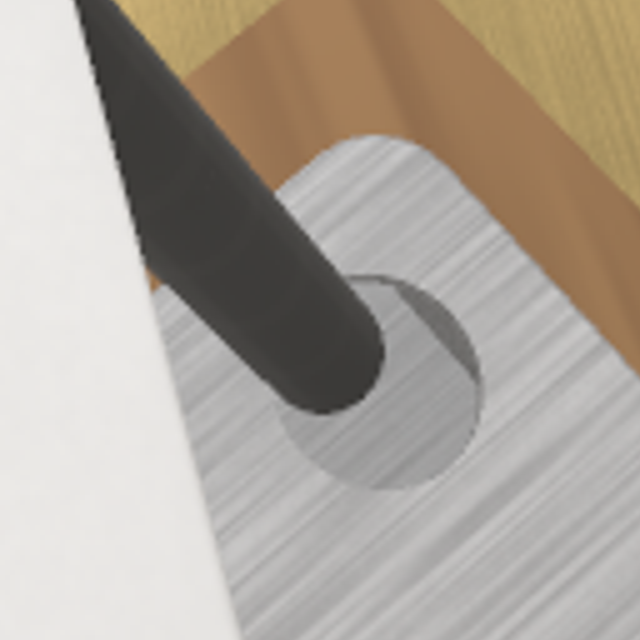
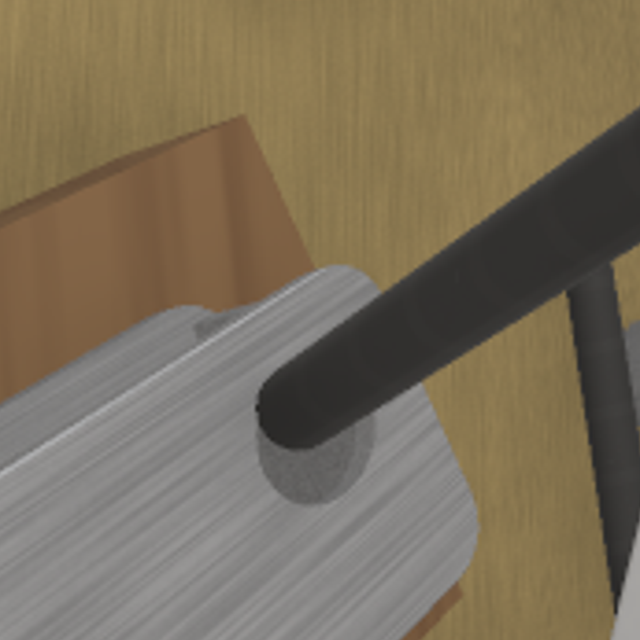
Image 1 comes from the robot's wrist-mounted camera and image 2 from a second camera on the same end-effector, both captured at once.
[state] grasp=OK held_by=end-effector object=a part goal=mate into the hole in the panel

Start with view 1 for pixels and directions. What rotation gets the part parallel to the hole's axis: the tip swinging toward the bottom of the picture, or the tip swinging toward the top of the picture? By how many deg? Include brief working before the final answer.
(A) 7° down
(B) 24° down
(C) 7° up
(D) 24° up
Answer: Tip at [321, 349]
50 mm back along its center line: [131, 142]
If it were straight, that would be at [362, 218]
The difference has a component of 92.1 px toward the top of the picture
At about 15.41 px/mm, that's 92.1 / 15.41 = 6.0 mm
Its tail end leans asin(6.0 / 50) = 7° that way, so its tip points toward the bottom of the picture
So: C
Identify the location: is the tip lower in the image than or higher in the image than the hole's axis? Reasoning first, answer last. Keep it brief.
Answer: Tip at [321, 349], hole at [375, 380]
Gap along the axis ≈ 1.8 mm
Pushed straight in, it lands at [320, 353]
Its miss has a component of 28.1 px toward the top of the picture
Scale that way ≈ 12.57 px/mm
Offset = 28.1 / 12.57 = 2.2 mm
So: higher
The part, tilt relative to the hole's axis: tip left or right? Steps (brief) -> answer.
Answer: Tip at [321, 349]
50 mm back along its center line: [131, 142]
If it were straight, that would be at [362, 218]
The difference has a component of 222.0 px left
At about 15.5 px/mm, that's 222.0 / 15.5 = 14.3 mm
Its tail end leans asin(14.3 / 50) = 17° that way, so its tip points right
So: right
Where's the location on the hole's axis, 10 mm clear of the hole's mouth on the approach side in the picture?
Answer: [384, 360]
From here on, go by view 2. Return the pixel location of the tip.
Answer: [300, 406]
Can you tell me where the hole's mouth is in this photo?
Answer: [318, 430]
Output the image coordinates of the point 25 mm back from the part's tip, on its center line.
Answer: [398, 340]
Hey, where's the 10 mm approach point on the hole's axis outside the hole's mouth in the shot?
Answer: [376, 418]
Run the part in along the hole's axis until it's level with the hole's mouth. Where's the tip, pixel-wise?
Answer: [290, 408]
